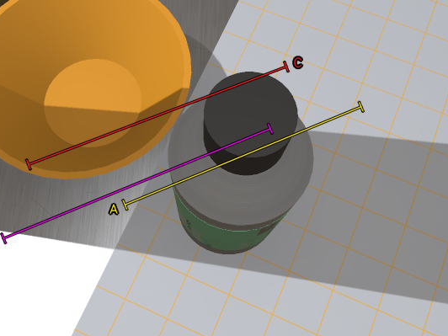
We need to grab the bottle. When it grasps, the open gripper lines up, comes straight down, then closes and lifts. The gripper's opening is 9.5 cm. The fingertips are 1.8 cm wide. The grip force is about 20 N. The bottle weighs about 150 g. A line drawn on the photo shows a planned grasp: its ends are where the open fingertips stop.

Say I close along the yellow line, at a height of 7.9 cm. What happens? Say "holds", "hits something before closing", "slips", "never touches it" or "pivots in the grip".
holds
